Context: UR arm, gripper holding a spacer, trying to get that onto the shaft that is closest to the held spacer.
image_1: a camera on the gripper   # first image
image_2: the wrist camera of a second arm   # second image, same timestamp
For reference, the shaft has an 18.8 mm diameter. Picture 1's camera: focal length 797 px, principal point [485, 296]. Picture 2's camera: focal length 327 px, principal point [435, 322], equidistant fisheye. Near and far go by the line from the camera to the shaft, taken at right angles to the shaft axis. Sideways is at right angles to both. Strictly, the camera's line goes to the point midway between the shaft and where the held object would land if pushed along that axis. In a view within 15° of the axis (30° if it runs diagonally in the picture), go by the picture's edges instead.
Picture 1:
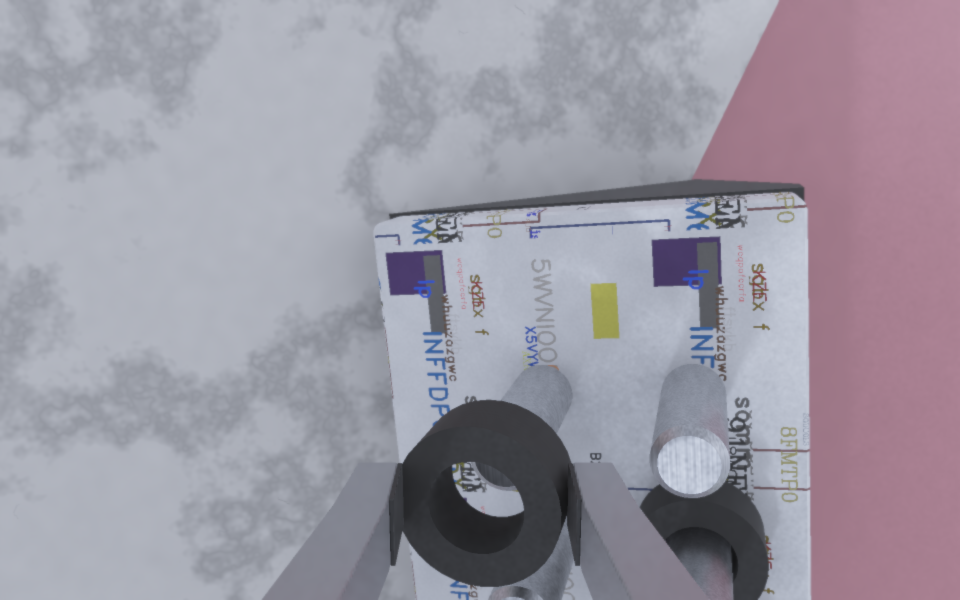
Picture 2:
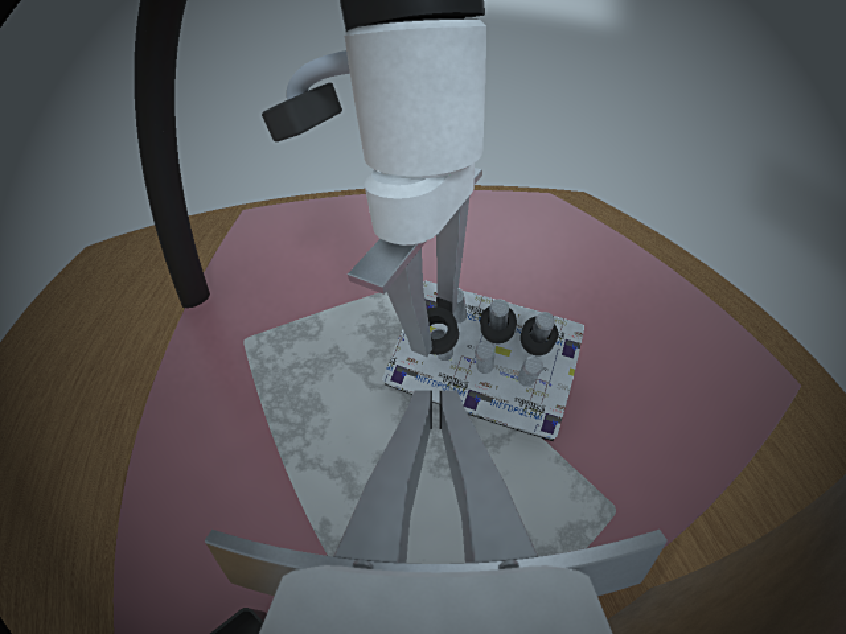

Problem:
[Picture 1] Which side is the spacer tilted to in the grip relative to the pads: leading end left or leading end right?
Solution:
right
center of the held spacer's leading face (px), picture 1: [495, 474]
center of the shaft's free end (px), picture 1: [502, 459]
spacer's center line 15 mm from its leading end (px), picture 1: [479, 502]
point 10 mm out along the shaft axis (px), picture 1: [492, 476]
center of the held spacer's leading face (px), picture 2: [437, 334]
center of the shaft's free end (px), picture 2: [438, 336]
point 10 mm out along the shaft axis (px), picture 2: [436, 332]
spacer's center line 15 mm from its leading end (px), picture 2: [435, 328]
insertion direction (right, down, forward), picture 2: [0.15, 0.37, 0.92]
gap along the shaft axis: 6.6 mm
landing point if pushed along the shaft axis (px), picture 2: [438, 337]
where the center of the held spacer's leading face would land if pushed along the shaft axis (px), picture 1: [502, 463]
